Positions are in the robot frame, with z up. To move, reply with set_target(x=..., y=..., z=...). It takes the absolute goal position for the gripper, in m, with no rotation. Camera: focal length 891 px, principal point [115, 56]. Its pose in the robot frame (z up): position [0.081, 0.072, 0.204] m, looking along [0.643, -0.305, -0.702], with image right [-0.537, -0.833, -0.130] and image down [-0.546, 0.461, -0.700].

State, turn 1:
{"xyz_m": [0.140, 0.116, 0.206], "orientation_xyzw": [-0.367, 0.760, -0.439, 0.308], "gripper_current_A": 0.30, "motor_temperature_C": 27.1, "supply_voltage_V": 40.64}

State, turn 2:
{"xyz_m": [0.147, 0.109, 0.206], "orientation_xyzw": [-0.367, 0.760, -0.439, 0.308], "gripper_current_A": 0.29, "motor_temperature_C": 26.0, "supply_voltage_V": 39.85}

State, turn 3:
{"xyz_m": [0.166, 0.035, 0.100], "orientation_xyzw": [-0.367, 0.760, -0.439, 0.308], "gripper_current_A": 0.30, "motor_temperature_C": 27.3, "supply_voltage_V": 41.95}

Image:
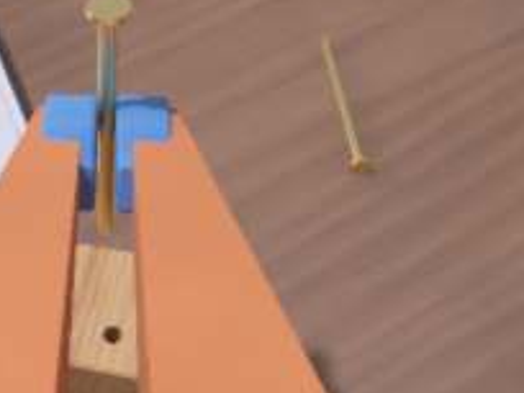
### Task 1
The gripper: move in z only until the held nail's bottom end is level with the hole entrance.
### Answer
set_target(x=0.166, y=0.035, z=0.075)
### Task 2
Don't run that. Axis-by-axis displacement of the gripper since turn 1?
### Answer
[0.026, -0.081, -0.106]
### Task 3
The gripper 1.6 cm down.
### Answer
set_target(x=0.166, y=0.035, z=0.084)
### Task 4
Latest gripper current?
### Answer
0.30 A
